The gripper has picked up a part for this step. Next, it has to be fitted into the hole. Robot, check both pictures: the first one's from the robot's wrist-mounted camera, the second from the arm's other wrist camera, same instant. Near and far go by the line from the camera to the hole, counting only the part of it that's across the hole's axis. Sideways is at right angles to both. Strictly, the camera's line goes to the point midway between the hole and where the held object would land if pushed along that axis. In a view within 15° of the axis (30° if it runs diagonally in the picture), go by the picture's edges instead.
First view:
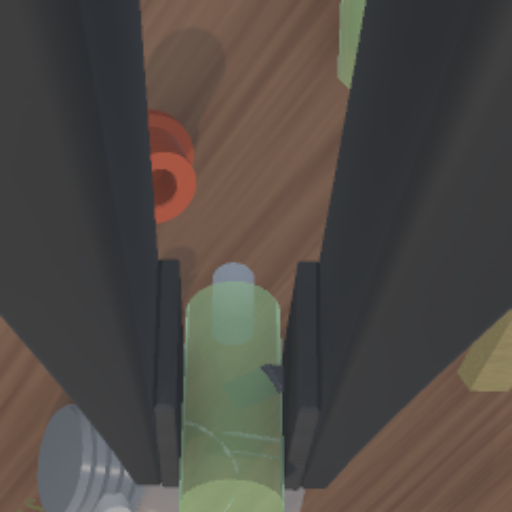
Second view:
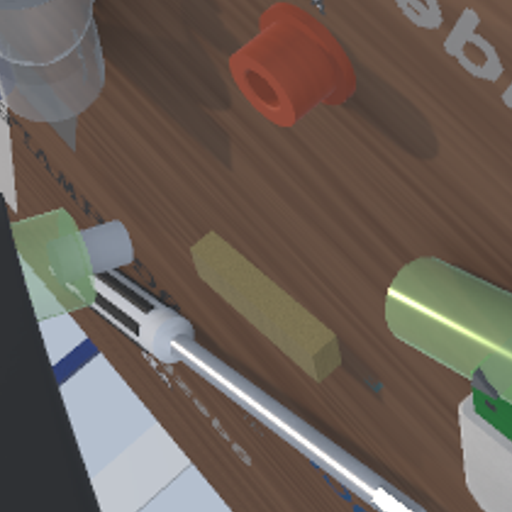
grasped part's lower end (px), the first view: [233, 276]
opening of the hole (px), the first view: [158, 188]
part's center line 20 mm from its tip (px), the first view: [232, 390]
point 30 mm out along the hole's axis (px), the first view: [216, 302]
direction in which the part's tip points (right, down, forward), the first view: [0.03, -0.85, 0.52]
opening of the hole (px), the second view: [261, 90]
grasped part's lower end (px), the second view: [124, 241]
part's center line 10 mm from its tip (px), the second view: [54, 262]
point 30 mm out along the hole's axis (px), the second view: [99, 220]
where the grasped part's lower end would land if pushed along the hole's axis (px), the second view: [283, 111]
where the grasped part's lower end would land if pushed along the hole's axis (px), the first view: [174, 168]
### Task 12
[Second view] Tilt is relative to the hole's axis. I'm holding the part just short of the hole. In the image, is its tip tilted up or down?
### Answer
Down
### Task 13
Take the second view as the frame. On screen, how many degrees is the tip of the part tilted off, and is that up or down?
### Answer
20.4°, down
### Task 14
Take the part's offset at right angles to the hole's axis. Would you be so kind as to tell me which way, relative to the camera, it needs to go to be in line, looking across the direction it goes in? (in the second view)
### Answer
Away from the camera
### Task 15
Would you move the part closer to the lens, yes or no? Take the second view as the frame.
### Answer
No
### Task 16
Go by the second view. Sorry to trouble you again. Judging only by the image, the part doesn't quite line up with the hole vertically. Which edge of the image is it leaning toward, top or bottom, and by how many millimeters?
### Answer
Bottom, 4.1 mm
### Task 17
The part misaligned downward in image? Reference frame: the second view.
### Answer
Yes
